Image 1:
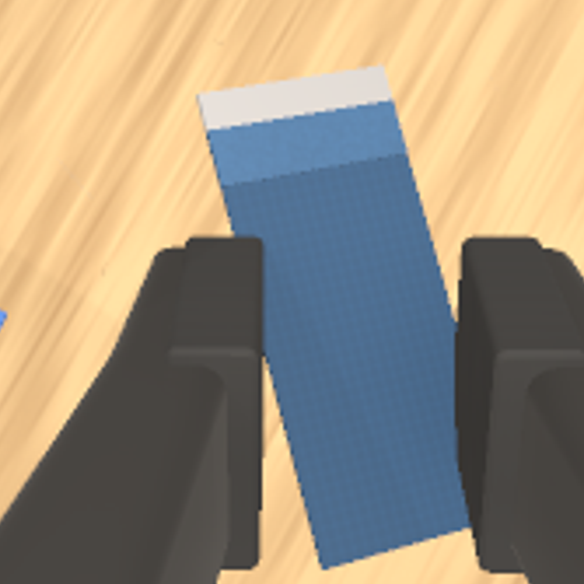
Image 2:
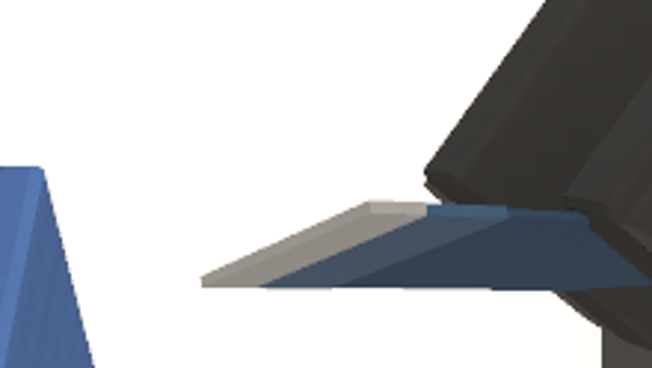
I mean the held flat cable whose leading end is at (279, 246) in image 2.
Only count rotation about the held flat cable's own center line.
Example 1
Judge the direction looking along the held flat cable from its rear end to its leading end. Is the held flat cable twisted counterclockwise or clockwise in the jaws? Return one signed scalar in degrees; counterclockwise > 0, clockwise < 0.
-19
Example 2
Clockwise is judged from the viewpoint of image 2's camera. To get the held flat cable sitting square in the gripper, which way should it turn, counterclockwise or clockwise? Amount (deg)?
19° clockwise
